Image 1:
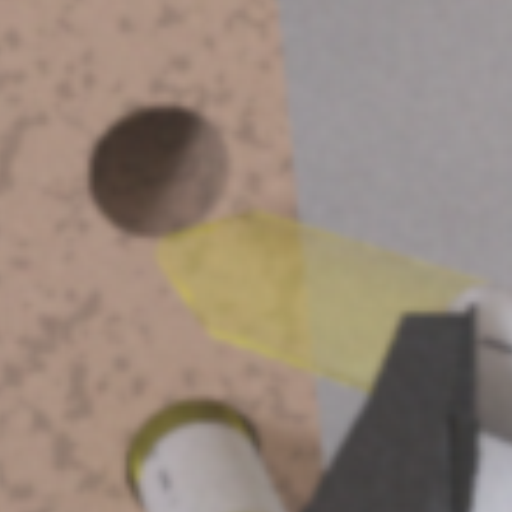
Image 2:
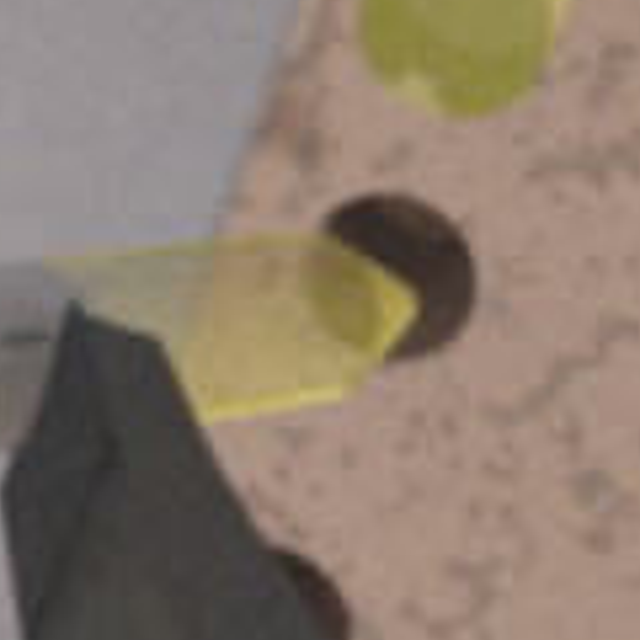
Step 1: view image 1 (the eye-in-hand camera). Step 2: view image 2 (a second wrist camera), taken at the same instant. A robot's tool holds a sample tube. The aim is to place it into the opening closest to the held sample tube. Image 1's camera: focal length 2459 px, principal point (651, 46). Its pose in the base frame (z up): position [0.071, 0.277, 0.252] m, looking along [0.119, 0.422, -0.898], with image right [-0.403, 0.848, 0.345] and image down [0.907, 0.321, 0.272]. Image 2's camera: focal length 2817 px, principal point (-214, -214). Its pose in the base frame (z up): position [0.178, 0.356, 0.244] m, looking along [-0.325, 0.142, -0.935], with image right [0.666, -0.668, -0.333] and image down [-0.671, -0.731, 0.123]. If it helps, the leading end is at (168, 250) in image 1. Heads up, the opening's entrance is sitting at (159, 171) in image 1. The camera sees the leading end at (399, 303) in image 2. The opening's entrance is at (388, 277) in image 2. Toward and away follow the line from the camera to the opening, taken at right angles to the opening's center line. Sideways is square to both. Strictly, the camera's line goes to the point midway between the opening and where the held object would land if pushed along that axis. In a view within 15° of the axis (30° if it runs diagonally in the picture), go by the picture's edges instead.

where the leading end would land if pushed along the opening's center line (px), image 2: (421, 252)
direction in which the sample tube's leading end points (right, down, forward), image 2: [0.73, 0.05, 0.68]
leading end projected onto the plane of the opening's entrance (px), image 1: (144, 202)
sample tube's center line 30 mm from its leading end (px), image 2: (83, 345)
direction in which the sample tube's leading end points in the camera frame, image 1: [-0.76, -0.16, 0.63]
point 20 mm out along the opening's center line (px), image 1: (203, 255)
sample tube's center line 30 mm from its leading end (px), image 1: (436, 340)
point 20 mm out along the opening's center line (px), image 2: (344, 372)
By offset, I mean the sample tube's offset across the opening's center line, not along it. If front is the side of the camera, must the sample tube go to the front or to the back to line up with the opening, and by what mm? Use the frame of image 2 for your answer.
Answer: To the back, 3 mm.
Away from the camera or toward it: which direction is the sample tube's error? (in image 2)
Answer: Toward the camera.
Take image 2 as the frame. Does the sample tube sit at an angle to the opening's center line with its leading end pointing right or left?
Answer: right
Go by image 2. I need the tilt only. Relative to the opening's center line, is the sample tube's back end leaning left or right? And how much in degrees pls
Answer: left, 29 degrees
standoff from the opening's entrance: 12 mm
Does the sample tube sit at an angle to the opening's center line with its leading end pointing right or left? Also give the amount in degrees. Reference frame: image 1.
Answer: left, 28 degrees
